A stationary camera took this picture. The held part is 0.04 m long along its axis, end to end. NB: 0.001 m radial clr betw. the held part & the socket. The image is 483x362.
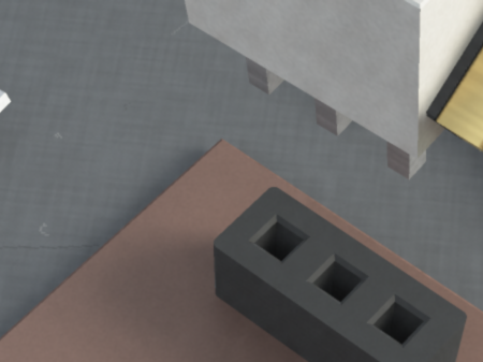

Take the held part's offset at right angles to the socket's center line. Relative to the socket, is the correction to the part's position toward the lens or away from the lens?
Toward the lens

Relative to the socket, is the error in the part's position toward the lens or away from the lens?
Away from the lens

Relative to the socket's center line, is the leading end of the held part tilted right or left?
Right

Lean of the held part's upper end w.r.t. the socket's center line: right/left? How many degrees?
Left, 5.2°

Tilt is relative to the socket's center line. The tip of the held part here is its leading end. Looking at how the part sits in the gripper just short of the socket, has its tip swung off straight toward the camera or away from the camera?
Its tip has swung 3.6° away from the camera.

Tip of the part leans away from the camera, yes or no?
Yes
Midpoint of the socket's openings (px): (337, 278)
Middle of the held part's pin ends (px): (335, 121)
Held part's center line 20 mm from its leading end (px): (328, 19)
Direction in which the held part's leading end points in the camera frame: [0.11, 0.45, 0.89]
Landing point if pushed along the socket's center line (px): (322, 272)
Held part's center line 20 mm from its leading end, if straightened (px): (344, 11)
